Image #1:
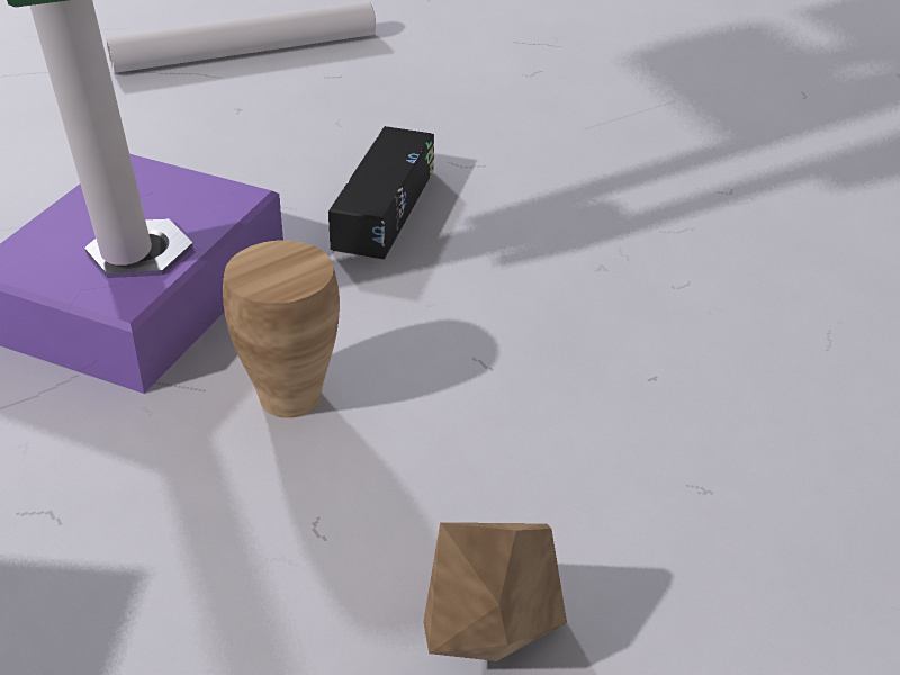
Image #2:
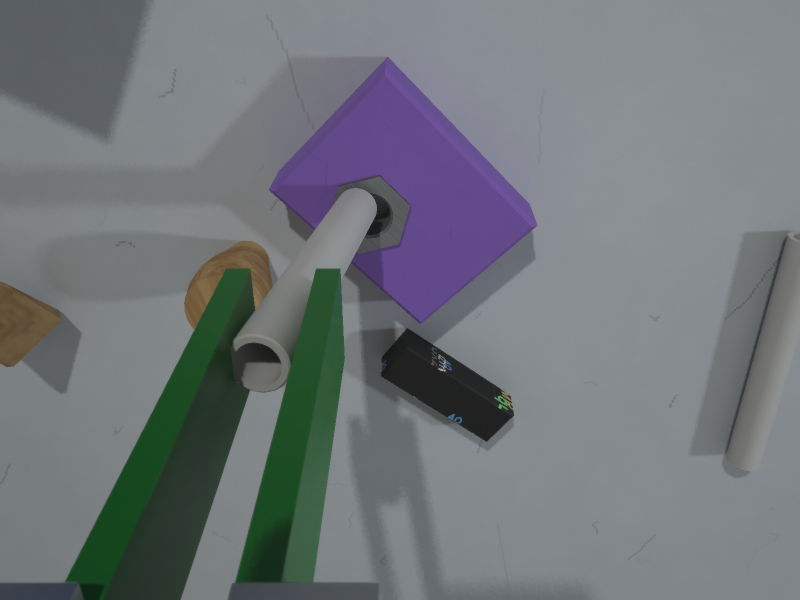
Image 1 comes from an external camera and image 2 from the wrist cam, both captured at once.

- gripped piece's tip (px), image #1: [125, 248]
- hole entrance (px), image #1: [138, 245]
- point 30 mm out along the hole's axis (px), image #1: [120, 140]
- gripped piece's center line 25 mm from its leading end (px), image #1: [104, 167]
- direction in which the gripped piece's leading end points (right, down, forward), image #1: [0.00, 0.70, 0.72]
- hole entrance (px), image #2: [369, 216]
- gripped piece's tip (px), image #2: [356, 207]
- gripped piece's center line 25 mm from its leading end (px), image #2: [339, 234]
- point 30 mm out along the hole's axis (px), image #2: [362, 256]
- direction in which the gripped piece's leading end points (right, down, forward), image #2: [0.13, -0.42, 0.90]
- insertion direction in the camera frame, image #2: [0.02, -0.48, 0.88]
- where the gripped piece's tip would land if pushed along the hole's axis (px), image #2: [357, 205]
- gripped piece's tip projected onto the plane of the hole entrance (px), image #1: [127, 255]
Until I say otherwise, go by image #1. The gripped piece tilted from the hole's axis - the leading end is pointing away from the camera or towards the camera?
away
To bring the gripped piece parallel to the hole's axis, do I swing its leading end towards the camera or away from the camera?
towards
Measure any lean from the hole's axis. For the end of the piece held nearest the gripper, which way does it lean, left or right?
left
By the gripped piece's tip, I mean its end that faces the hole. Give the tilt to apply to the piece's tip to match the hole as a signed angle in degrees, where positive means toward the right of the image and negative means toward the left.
-3°
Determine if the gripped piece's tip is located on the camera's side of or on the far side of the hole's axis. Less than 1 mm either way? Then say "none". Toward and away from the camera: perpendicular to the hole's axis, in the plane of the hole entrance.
camera's side
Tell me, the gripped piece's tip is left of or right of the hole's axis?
left
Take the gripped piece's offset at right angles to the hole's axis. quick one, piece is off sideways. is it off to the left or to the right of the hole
to the left
